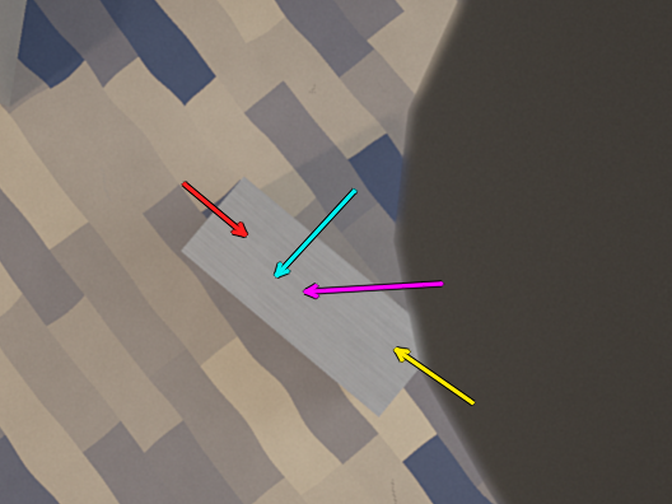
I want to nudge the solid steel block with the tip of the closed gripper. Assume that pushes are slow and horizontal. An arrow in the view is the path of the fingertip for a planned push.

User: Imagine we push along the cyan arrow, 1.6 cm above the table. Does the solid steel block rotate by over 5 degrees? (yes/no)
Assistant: yes
